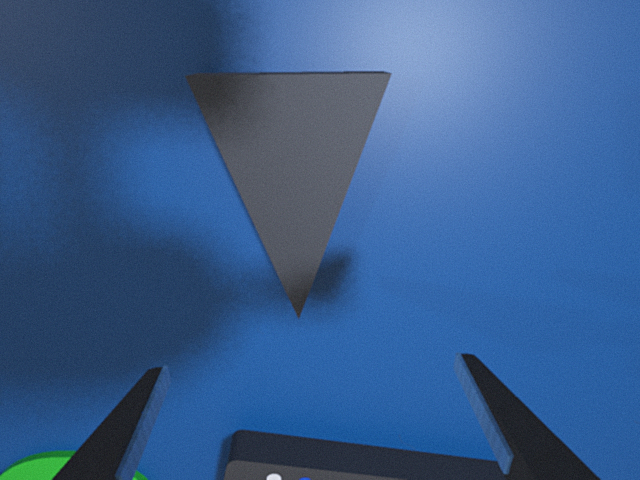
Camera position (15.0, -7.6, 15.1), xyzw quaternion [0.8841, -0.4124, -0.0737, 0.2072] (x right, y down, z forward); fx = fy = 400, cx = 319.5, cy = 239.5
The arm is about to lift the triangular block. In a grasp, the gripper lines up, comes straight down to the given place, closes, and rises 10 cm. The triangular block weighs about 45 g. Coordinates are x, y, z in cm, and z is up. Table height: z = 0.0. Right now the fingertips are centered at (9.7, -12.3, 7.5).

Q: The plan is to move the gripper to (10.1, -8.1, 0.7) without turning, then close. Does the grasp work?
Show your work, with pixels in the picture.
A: Open fingertips: (130, 174) and (323, 168)
Their height above the table: 0.7 cm
Way in: a finger hits the triangular block at (327, 169).
Answer: No.

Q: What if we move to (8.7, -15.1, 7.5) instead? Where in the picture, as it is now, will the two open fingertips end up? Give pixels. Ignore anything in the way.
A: (242, 444) and (495, 431)

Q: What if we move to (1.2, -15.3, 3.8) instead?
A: (149, 465) and (318, 457)

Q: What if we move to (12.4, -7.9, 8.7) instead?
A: (0, 202) and (428, 188)
